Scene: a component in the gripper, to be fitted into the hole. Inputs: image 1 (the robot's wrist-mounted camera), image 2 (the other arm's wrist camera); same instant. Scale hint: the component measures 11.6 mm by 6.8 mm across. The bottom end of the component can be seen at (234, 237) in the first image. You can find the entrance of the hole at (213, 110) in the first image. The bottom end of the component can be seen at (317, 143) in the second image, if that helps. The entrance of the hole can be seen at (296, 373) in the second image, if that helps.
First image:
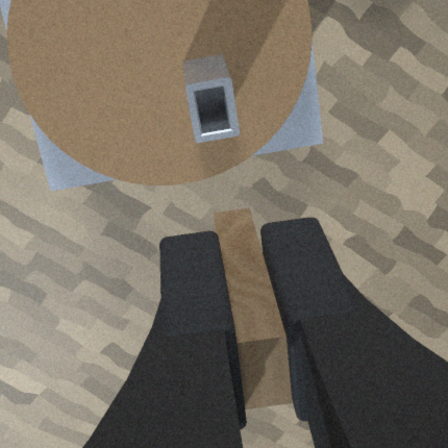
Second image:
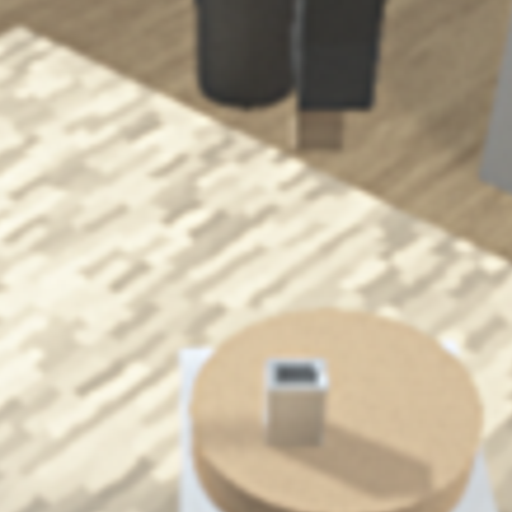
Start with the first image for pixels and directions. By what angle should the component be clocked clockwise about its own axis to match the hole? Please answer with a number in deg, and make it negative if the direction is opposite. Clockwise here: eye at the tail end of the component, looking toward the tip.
-3
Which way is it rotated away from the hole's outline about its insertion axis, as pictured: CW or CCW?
CW
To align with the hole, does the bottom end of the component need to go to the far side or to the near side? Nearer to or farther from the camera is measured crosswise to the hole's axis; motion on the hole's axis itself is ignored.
Far side
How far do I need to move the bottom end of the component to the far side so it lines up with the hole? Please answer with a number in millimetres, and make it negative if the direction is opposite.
+2
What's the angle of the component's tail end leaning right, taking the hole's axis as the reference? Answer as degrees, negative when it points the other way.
0
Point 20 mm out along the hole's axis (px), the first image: (218, 135)
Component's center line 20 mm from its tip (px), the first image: (248, 298)
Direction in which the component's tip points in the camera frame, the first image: [-0.05, -0.38, 0.92]
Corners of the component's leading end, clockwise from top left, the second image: (293, 135), (340, 135), (342, 151), (294, 151)
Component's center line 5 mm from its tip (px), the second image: (319, 125)
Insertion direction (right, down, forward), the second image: [0.03, 0.62, 0.78]
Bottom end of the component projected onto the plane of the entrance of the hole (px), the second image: (301, 370)
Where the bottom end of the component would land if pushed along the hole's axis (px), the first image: (207, 106)
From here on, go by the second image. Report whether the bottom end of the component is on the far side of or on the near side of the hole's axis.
Far side
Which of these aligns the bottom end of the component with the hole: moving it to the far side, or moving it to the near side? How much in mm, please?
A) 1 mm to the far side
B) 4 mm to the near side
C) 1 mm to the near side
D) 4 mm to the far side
C
